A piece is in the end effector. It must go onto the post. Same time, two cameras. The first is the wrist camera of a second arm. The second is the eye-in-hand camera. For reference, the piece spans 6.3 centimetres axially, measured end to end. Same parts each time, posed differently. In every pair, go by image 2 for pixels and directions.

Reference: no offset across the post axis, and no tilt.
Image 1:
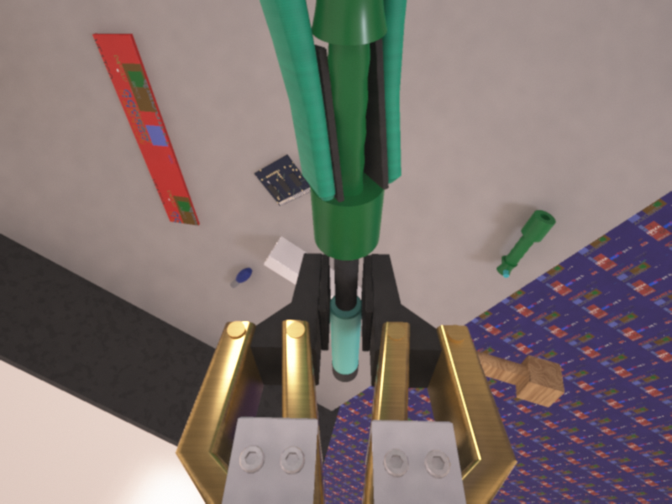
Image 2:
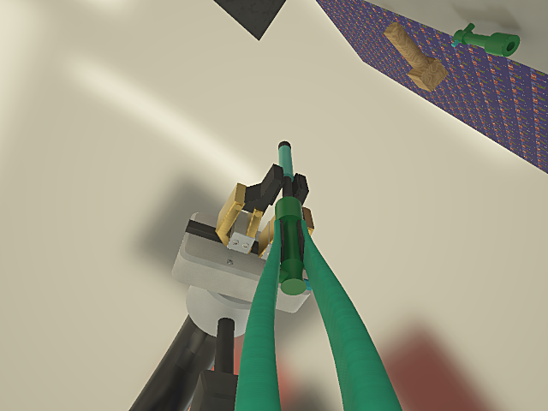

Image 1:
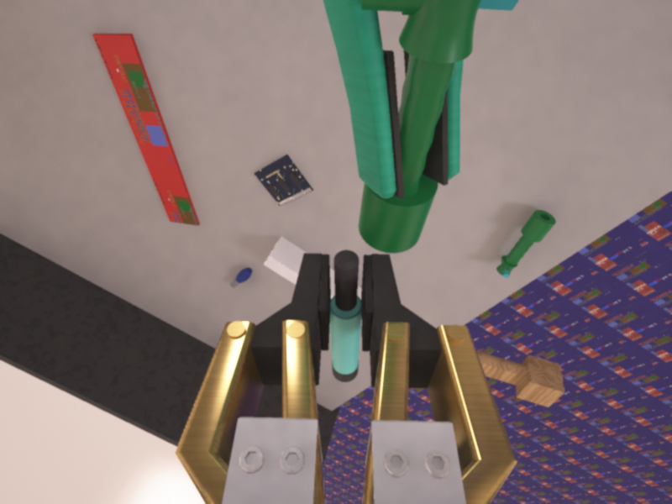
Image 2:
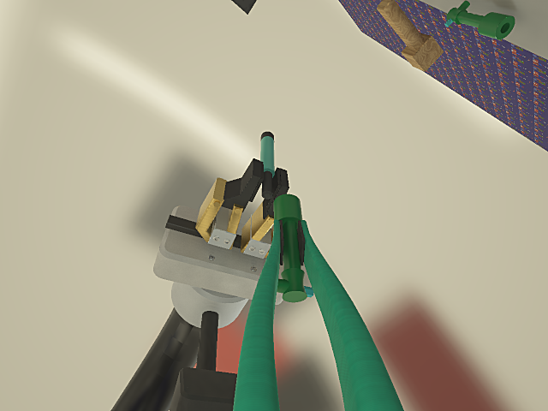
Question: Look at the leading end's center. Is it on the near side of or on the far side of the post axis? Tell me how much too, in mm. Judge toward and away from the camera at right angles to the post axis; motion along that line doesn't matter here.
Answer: Far side, 0.7 mm

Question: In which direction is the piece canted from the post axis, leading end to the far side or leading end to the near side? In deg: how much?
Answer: Near side, 6°

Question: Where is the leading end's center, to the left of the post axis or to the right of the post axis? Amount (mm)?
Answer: Right, 12.6 mm

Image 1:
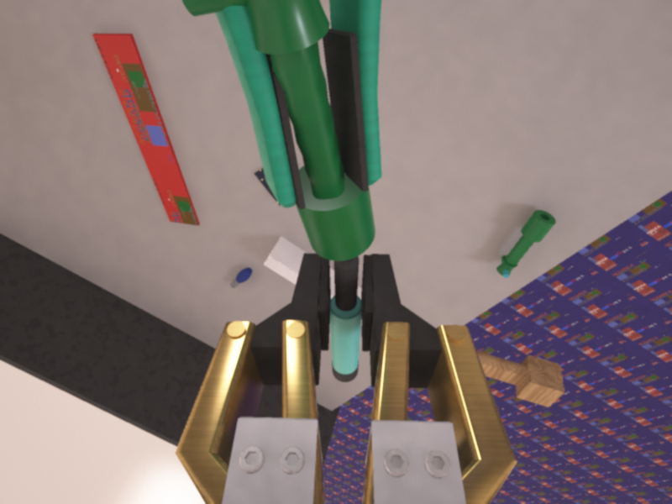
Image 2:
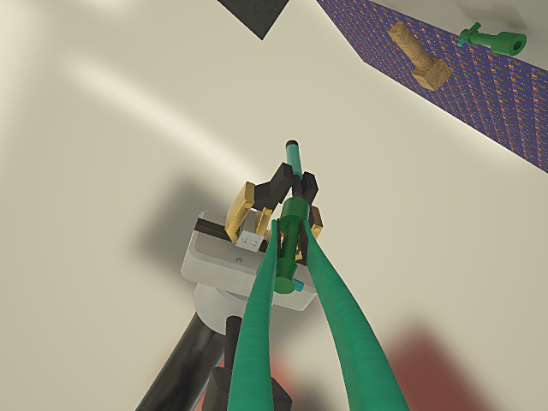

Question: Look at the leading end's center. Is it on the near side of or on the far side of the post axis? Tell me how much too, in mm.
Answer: Far side, 0.4 mm

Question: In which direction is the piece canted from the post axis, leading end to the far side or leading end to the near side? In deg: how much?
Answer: Far side, 2°

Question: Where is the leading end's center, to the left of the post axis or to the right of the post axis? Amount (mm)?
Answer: Left, 1.6 mm

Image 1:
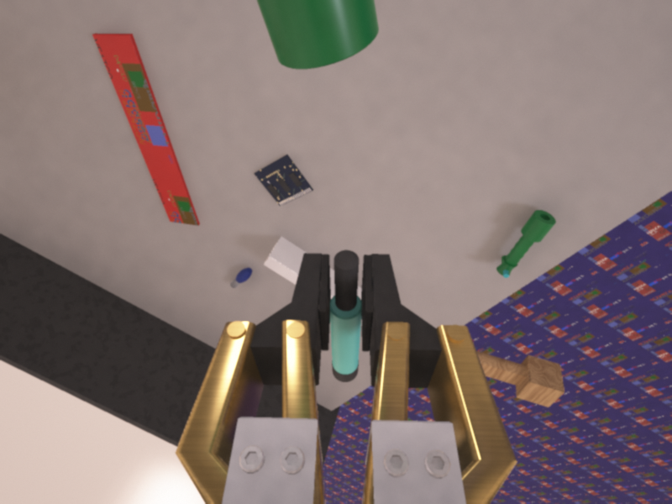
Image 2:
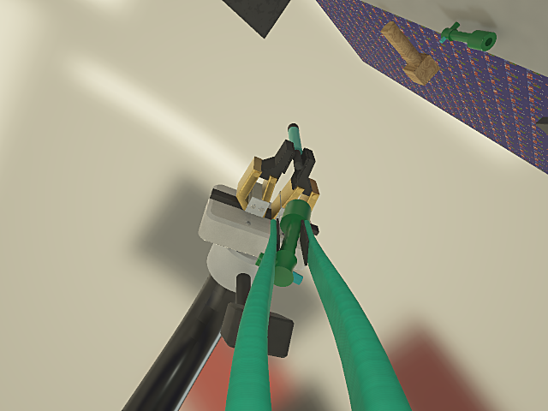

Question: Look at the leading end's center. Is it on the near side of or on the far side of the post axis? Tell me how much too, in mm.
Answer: Near side, 0.7 mm

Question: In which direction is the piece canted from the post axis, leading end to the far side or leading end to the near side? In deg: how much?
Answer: Far side, 9°

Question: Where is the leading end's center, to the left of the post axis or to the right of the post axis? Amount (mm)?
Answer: Left, 3.7 mm

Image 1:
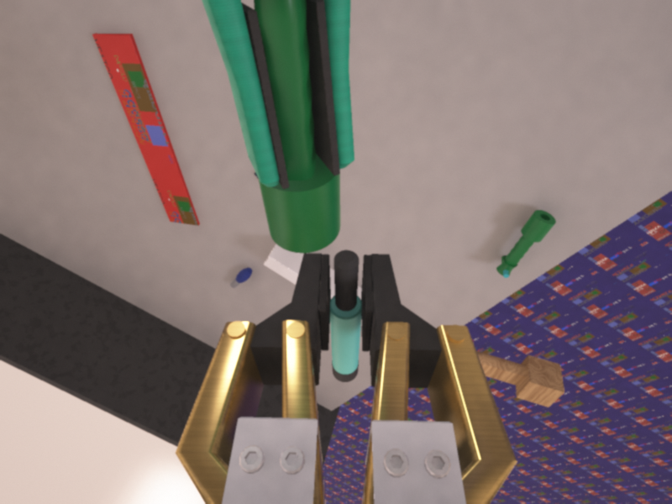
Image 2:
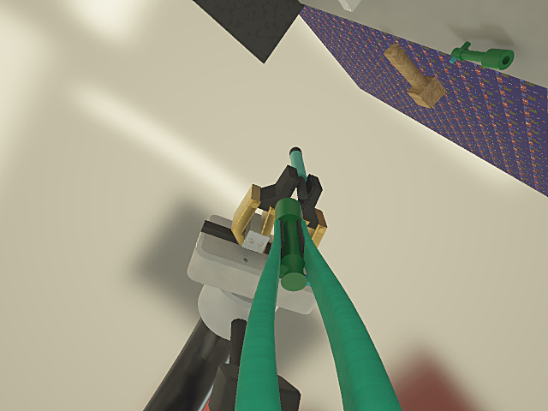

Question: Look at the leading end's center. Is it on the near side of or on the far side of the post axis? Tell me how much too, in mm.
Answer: Near side, 2.0 mm

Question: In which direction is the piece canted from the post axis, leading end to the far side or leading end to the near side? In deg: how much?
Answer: 0°

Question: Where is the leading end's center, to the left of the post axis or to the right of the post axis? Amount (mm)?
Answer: Left, 10.7 mm
